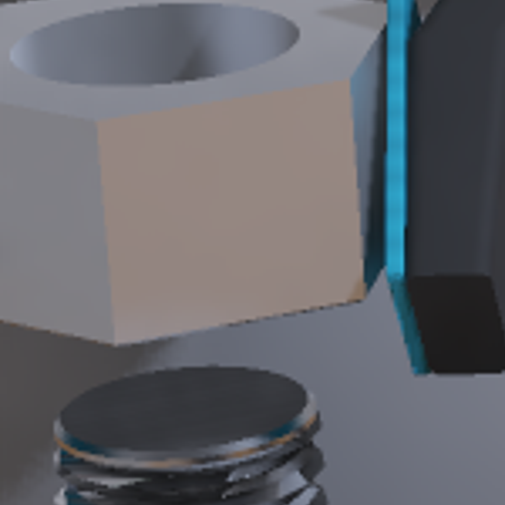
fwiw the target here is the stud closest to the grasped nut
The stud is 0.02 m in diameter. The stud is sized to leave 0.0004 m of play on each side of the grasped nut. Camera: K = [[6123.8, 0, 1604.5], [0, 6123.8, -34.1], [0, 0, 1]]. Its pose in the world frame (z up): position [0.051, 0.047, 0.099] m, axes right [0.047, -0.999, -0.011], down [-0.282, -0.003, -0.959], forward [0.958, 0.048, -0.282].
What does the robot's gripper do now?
It's lined up and straight, so slide it straight on.
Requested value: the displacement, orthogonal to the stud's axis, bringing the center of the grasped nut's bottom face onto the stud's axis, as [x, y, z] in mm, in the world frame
[-0.4, -0.1, 0.0]
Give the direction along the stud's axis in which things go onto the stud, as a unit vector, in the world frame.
[0.00, 0.00, -1.00]
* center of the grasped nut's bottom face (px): (173, 263)
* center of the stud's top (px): (184, 407)
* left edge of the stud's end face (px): (59, 419)
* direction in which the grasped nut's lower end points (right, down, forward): [0.01, 0.96, 0.28]
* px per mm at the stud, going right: 13.8
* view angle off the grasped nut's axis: 71.6 degrees
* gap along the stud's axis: 11 mm
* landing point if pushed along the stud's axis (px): (185, 406)
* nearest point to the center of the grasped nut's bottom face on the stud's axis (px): (173, 264)
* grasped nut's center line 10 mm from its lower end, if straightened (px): (163, 134)
